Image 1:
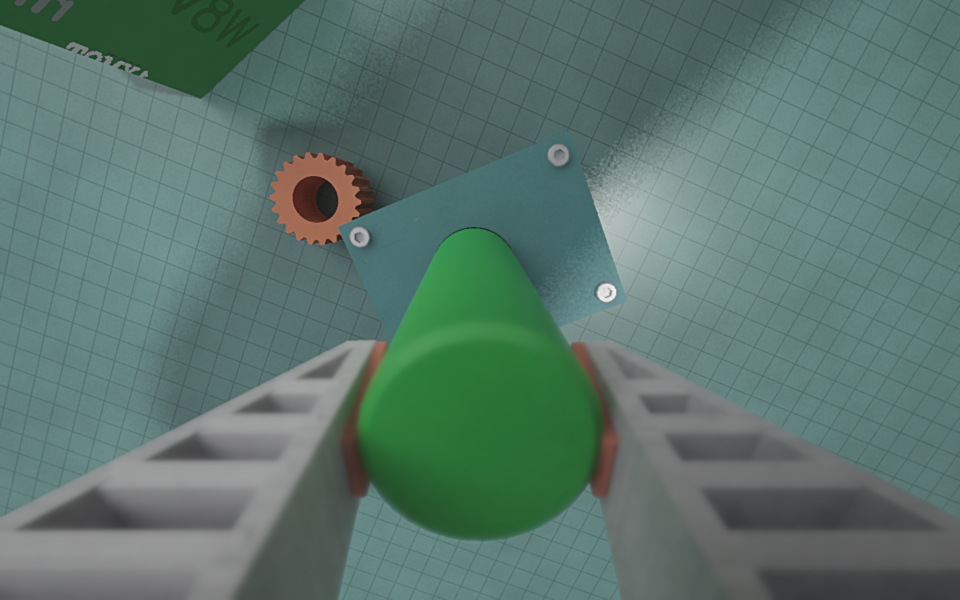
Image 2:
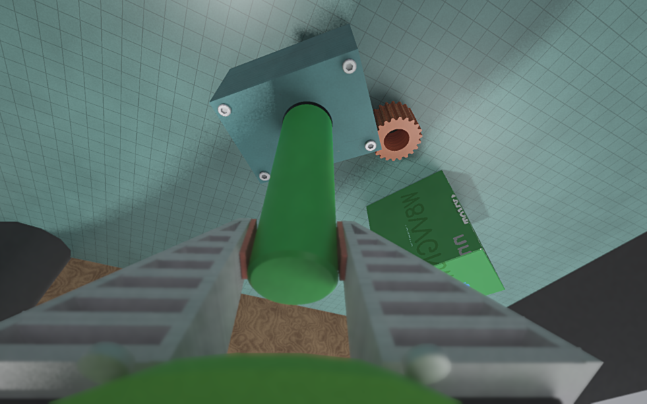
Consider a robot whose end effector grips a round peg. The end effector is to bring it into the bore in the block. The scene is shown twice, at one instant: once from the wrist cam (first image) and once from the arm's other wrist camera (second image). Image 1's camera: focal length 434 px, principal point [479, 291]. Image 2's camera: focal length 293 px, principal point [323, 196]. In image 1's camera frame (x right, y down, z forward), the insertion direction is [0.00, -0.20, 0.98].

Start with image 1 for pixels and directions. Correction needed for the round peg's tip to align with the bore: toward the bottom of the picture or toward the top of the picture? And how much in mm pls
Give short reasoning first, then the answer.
Leading end at [474, 269], bore at [474, 269]
Gap along the axis ≈ 1.5 mm
Pushed straight in, it lands at [474, 268]
Its miss has a component of 0.7 px toward the top of the picture
Scale that way ≈ 3.19 px/mm
Offset = 0.7 / 3.19 = 0.2 mm
Answer: 0.2 mm down
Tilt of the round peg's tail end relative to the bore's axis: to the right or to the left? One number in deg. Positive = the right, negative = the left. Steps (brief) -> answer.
Leading end at [474, 269]
50 mm back along its center line: [476, 318]
If it were straight, that would be at [470, 309]
The difference has a component of 5.4 px to the right
At about 5.14 px/mm, that's 5.4 / 5.14 = 1.1 mm
Its tail end leans asin(1.1 / 50) = 1° that way, so its leading end points to the left
Answer: +1
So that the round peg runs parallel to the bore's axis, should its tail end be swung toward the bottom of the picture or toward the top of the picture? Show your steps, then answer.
Leading end at [474, 269]
50 mm back along its center line: [476, 318]
If it were straight, that would be at [470, 309]
The difference has a component of 9.5 px toward the bottom of the picture
At about 4.98 px/mm, that's 9.5 / 4.98 = 1.9 mm
Its tail end leans asin(1.9 / 50) = 2° that way, so its leading end points toward the top of the picture
Answer: up
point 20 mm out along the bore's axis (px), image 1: [473, 281]
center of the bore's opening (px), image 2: [307, 125]
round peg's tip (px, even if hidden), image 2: [307, 127]
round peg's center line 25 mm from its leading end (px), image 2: [305, 152]
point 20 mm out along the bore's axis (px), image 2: [306, 146]
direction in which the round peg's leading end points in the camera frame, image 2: [0.00, -0.65, 0.76]
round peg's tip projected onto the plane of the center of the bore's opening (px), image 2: [307, 125]
